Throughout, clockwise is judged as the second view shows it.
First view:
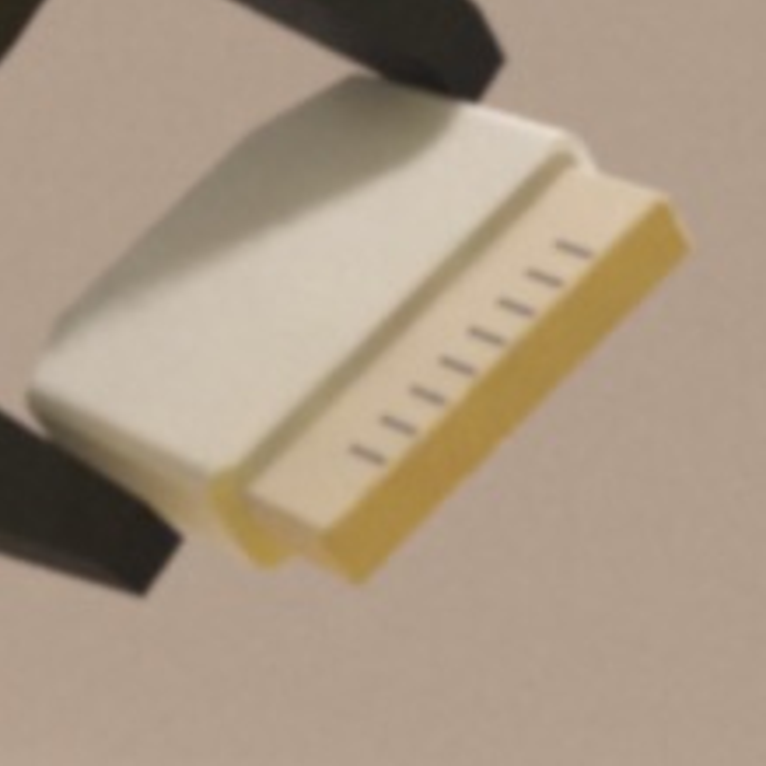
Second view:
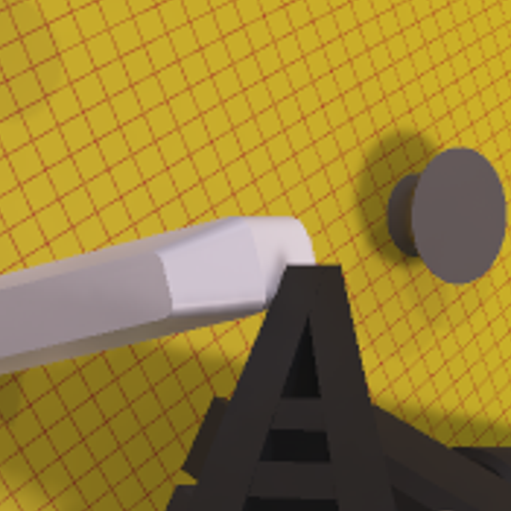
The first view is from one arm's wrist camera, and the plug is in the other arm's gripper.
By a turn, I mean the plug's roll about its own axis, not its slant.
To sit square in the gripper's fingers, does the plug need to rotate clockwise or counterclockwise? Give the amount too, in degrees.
Clockwise, 14°

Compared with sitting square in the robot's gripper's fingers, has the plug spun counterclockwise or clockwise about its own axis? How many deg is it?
Counterclockwise, 14°
